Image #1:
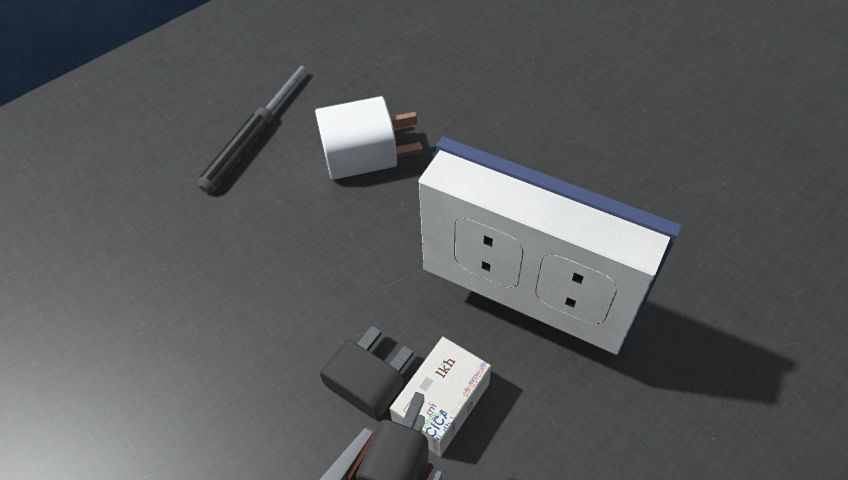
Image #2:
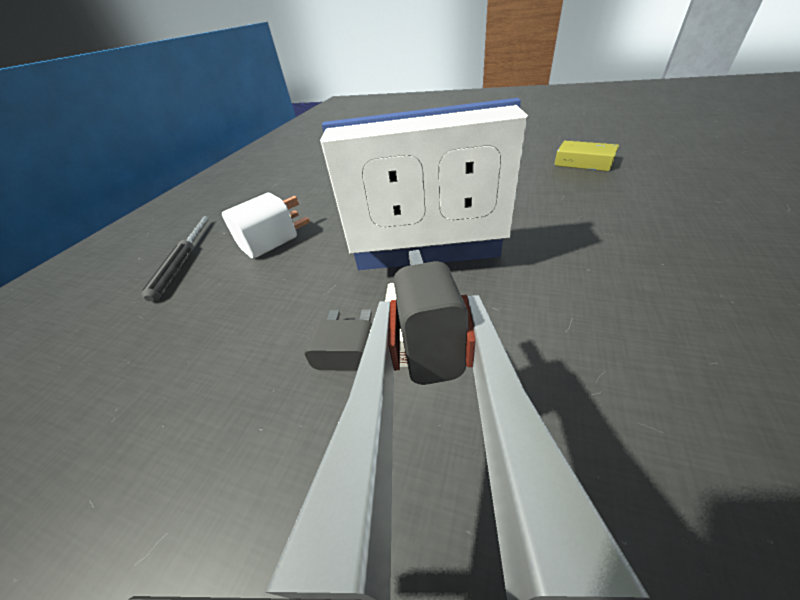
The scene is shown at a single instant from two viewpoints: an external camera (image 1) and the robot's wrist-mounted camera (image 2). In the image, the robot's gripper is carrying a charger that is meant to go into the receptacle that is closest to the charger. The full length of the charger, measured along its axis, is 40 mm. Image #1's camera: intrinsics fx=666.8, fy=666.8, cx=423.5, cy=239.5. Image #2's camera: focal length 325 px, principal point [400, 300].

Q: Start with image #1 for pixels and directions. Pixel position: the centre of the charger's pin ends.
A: [420, 406]
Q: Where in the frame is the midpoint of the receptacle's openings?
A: [487, 254]
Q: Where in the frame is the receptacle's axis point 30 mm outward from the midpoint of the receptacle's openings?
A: [459, 301]
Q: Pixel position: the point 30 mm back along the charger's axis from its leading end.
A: [392, 473]
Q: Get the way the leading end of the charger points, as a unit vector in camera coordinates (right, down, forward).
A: [0.37, -0.74, 0.56]
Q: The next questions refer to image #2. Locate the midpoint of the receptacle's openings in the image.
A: [395, 194]
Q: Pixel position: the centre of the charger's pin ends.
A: [416, 278]
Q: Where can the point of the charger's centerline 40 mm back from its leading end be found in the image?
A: [437, 348]
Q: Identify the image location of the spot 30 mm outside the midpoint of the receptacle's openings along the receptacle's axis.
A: [395, 218]
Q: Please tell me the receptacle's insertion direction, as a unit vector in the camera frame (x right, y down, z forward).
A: [-0.01, -0.68, 0.73]
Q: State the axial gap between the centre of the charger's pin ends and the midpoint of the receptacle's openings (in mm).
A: 83.8 mm
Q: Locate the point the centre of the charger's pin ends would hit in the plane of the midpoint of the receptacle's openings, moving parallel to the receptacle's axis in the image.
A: [409, 191]
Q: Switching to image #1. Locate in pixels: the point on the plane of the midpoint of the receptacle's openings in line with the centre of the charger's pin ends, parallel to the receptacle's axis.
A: [503, 260]
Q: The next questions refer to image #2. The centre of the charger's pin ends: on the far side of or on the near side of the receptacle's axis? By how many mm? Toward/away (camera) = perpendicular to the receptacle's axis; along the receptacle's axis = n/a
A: near side, 1.3 mm
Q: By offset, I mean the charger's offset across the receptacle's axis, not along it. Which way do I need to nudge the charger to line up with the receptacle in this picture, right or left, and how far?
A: Left, 8.9 mm
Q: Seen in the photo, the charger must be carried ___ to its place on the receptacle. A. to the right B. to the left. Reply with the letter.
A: B
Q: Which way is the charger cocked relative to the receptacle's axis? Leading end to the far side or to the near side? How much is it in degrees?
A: far side, 3°
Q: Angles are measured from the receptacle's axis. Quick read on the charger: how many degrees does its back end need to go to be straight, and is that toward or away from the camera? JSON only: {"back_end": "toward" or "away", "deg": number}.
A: {"back_end": "away", "deg": 3}
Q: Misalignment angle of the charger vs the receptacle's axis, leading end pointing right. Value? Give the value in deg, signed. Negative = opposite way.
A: -7
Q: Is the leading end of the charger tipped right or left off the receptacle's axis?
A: left
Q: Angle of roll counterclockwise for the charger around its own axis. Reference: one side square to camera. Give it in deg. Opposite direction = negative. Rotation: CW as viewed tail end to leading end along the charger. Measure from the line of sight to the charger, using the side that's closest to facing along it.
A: -9
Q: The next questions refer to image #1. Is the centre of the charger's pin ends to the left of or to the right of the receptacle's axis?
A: right
